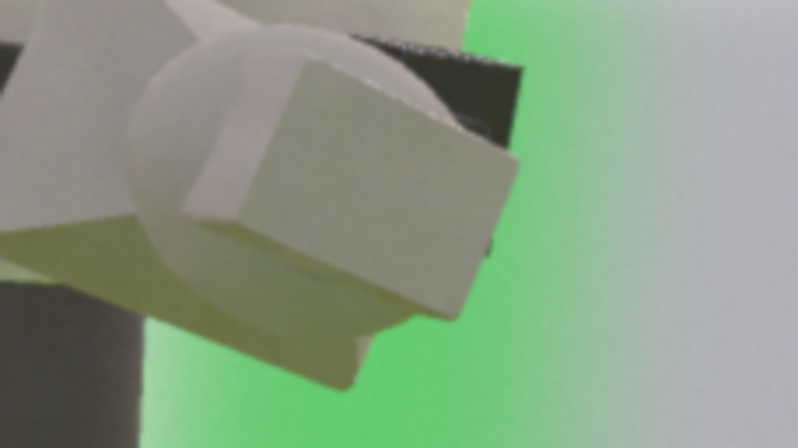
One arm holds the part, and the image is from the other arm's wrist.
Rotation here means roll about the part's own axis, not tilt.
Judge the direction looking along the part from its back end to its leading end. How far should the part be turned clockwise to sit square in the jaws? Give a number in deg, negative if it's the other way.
17.6
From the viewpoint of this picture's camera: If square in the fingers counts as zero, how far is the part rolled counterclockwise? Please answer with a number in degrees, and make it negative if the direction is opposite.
-17.6
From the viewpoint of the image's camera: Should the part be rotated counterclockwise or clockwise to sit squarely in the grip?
Counterclockwise
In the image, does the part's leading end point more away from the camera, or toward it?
Toward
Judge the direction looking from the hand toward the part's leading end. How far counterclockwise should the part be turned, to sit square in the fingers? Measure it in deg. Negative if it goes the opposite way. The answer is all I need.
-17.6
